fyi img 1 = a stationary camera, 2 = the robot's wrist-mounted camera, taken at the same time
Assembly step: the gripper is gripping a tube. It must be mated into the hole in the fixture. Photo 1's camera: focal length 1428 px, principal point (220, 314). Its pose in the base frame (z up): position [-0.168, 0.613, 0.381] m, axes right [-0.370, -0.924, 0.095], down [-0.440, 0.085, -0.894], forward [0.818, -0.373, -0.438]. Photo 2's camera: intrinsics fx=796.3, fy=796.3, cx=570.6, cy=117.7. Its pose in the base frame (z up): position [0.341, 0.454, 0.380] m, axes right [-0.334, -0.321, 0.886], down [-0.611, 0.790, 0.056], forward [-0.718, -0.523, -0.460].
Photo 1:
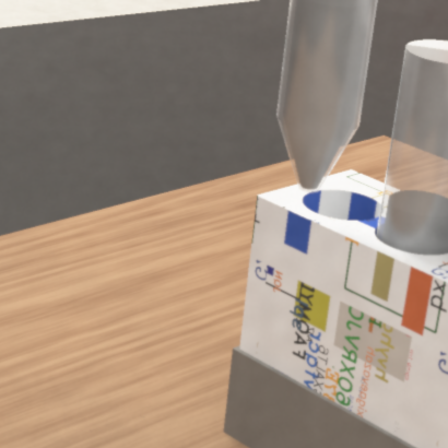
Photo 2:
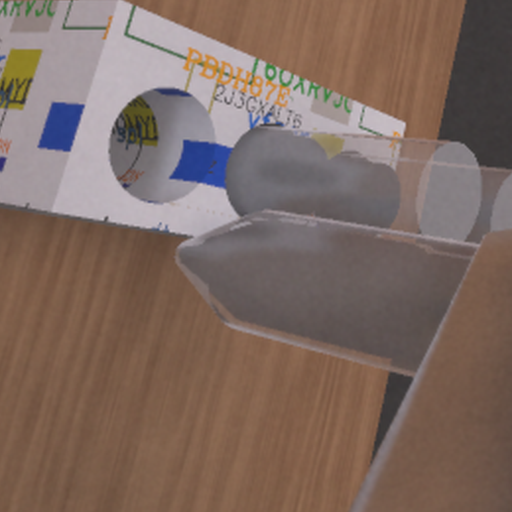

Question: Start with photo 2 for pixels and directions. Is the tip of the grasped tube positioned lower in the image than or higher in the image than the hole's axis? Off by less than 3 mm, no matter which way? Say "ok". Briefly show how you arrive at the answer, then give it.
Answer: Tip at (187, 254), hole at (165, 145)
Gap along the axis ≈ 12.2 mm
Pushed straight in, it lands at (153, 247)
Its miss has a component of 103.0 px down in the image
Scale that way ≈ 4.23 px/mm
Offset = 103.0 / 4.23 = 24.3 mm
=> Lower
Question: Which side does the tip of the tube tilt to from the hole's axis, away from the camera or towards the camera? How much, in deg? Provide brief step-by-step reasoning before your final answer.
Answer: If it were straight, the tube would be seen about 39° from end-on
It's seen about 39° from end-on
Its tail end leans 39 - 39 = 0°
=> 0 deg
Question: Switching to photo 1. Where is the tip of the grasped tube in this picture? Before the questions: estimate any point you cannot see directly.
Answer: (308, 188)
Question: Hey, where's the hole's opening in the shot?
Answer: (342, 204)
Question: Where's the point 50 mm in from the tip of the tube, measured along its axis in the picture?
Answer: (328, 38)
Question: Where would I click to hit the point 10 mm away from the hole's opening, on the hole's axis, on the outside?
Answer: (346, 177)
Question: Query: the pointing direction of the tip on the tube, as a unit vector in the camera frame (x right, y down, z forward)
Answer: [-0.10, 0.89, 0.45]
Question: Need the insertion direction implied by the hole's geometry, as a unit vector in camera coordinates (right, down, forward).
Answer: [-0.09, 0.89, 0.44]
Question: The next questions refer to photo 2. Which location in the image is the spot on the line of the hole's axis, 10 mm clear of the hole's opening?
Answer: (193, 148)
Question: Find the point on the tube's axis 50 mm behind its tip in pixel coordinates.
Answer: (351, 289)
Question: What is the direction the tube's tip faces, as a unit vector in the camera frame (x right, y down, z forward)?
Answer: [-0.89, -0.07, 0.45]
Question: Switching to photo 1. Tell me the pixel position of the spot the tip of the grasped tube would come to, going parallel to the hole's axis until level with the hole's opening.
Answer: (304, 223)
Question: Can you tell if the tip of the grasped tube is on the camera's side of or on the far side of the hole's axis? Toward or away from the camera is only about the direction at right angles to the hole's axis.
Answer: Camera's side
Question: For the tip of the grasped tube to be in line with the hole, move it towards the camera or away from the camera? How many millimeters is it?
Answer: Away, 21.5 mm
